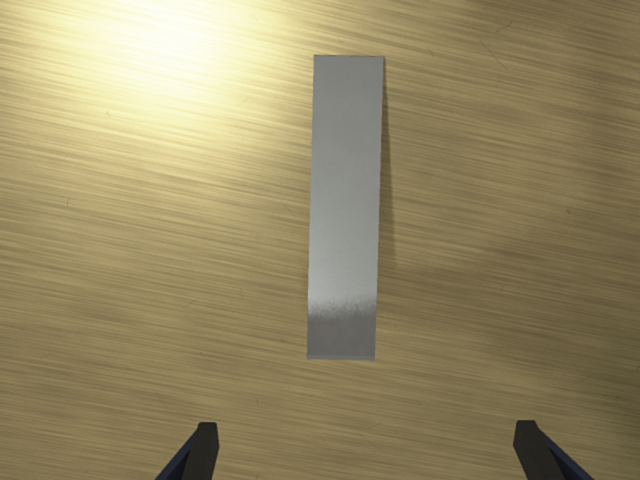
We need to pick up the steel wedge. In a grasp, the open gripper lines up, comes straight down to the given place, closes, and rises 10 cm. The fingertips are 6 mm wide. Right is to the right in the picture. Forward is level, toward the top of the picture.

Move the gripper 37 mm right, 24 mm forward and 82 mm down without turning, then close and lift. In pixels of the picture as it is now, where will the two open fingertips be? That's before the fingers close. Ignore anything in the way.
[345, 237] and [549, 234]

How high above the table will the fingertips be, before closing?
16 mm

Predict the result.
A finger hits the steel wedge on the way in.

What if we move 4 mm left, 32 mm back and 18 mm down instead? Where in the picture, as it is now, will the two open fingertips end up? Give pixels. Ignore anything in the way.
[224, 471] and [471, 469]

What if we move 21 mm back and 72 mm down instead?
[253, 347] and [449, 345]

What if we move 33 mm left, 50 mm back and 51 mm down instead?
[167, 437] and [369, 436]

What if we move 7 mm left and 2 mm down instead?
[193, 428] and [484, 426]

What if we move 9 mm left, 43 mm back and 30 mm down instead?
[217, 467] and [443, 466]

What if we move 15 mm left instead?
[164, 434] and [459, 432]
